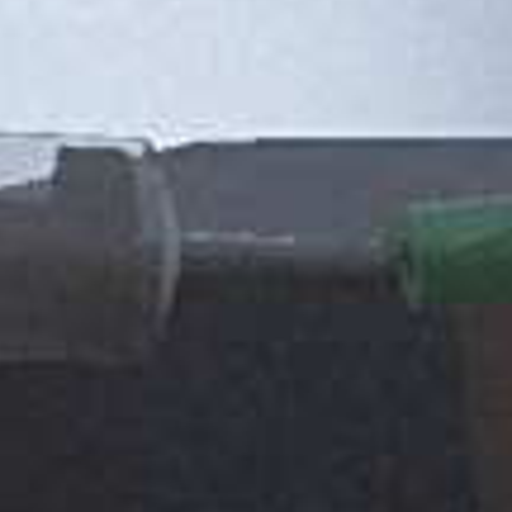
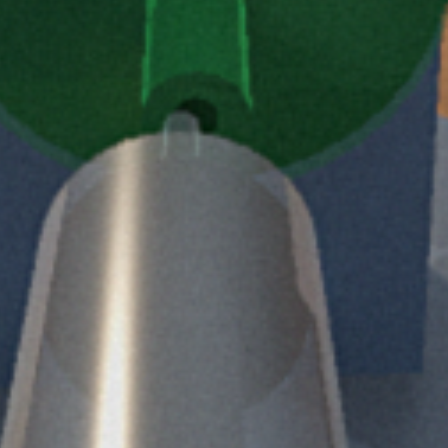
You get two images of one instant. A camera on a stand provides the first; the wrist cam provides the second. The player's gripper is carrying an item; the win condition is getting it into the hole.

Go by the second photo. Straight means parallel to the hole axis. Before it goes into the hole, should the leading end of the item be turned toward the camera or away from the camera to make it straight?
toward
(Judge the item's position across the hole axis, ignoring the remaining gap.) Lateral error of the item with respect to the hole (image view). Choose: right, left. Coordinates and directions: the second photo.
Left
